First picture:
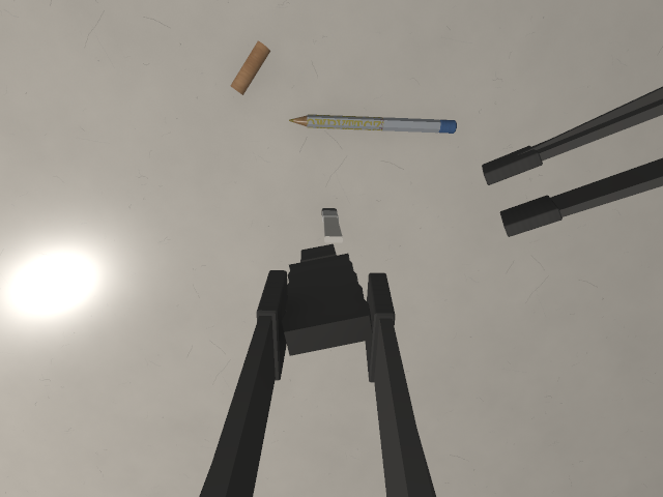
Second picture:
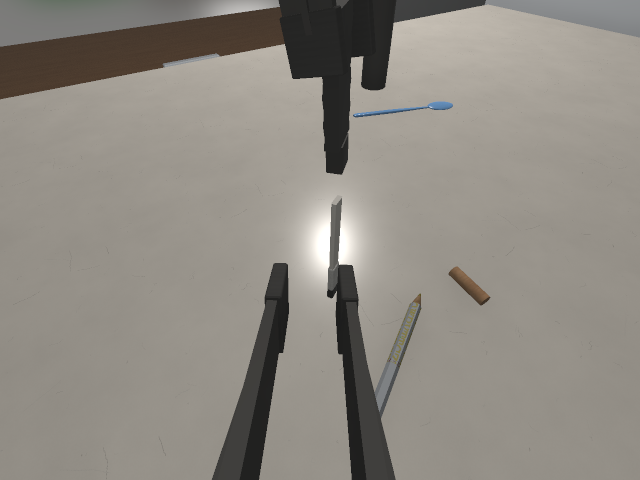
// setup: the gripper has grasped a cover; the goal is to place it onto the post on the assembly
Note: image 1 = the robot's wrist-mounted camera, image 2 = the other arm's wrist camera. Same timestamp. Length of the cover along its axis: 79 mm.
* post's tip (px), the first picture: (333, 239)
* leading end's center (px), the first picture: (318, 256)
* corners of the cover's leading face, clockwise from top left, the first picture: (300, 249), (333, 243), (336, 262), (304, 268)
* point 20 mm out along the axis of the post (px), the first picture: (334, 248)
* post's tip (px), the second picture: (336, 200)
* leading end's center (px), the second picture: (337, 166)
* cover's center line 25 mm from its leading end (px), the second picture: (337, 126)
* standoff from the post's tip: 18.5 mm
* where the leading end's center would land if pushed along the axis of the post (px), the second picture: (336, 191)
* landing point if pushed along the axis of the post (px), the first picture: (319, 247)
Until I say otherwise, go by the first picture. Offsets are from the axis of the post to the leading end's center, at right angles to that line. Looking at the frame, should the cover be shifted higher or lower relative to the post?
Higher
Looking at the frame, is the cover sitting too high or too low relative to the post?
Too low
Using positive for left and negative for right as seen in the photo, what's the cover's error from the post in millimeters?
+7.5 mm
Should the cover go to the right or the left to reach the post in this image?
The right
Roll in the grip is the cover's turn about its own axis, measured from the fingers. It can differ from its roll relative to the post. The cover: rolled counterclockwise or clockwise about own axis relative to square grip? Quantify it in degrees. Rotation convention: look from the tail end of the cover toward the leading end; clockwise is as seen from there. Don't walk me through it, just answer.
12° counterclockwise
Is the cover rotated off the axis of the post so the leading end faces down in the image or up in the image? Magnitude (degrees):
1° up
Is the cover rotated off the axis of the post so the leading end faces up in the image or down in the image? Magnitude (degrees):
1° up
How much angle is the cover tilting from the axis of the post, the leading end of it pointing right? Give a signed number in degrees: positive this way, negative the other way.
-2
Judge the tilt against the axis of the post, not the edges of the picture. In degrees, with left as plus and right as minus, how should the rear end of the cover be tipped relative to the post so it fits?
+2°
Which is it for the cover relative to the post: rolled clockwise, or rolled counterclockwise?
counterclockwise
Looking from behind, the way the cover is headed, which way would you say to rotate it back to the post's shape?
Clockwise.
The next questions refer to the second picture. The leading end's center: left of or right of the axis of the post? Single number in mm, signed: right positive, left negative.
-0.7
